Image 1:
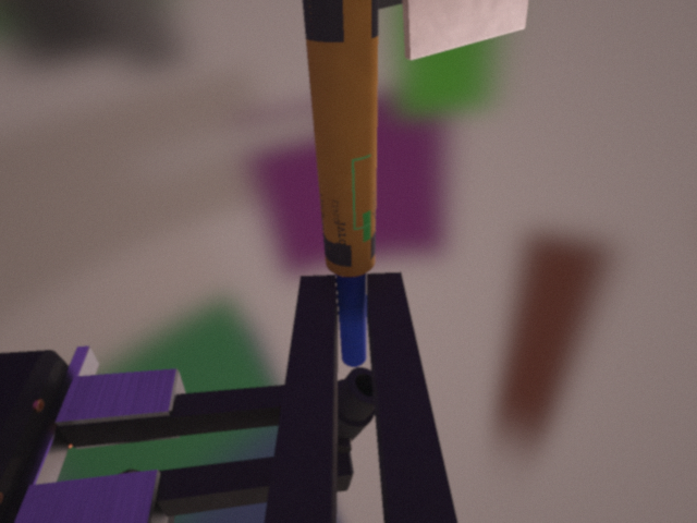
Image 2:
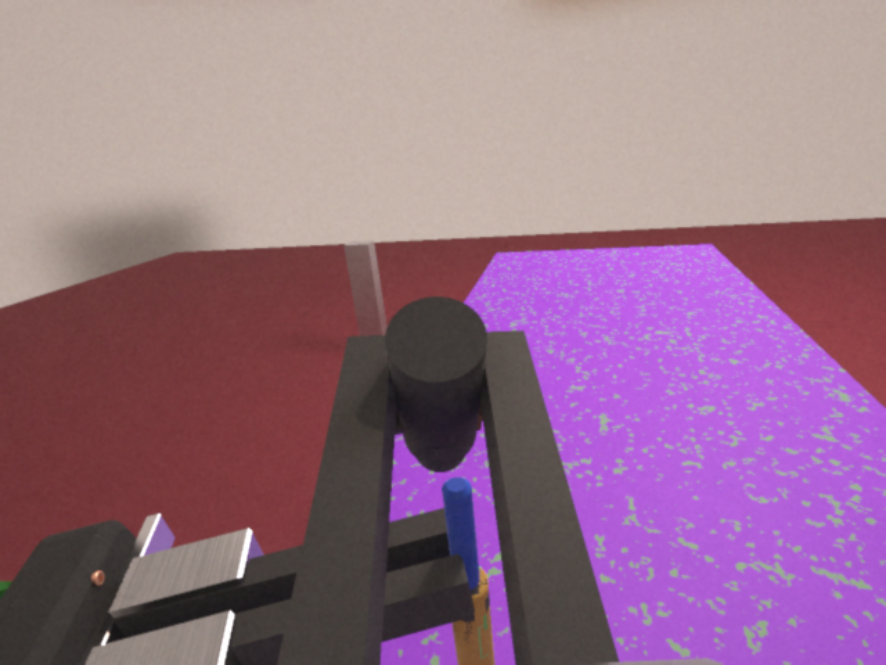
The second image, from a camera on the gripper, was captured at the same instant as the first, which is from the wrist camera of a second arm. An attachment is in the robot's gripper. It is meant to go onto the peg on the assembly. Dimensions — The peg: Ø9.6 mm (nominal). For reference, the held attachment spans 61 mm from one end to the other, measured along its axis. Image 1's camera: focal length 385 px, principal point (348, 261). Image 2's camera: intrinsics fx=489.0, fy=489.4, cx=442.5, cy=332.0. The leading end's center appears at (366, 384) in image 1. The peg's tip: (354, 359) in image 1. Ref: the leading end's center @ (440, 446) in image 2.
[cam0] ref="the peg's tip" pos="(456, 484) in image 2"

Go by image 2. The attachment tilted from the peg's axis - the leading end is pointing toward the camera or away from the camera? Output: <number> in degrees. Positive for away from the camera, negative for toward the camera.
28
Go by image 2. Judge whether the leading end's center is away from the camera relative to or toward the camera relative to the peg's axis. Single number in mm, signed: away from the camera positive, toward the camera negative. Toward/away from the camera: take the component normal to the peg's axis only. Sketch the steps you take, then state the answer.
Image 2: leading end at (440, 446), peg at (456, 484)
Image 1: leading end at (366, 384), peg at (354, 359)
Let g be the gap along the axis, d the offset away from image 2's camera, and s the offset to the right in image 2
s ≈ -3.5 mm
In image 2 it looks 11.8 mm out along the axis: 0.7 g + 0.71 d + 0.01 s = 11.8
In image 1 it looks 4.7 mm across the axis (right is positive): 1.0 d - 0.1 s = 4.7
Solving: g = 12.5 mm, d = 4.4 mm
Final answer: 4.4
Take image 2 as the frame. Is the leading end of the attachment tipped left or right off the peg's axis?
Left
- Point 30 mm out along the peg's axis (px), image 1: (355, 403)
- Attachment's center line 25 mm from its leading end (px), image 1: (340, 416)
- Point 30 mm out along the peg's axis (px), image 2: (447, 407)
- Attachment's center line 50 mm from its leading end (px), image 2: (437, 364)
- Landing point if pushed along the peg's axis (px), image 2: (444, 475)
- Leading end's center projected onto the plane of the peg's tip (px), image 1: (366, 365)
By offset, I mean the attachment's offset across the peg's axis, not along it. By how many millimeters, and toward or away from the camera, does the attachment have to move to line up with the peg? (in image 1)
3.0 mm away from the camera.
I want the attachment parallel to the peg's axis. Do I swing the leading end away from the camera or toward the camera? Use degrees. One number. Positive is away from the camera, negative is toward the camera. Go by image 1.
-1
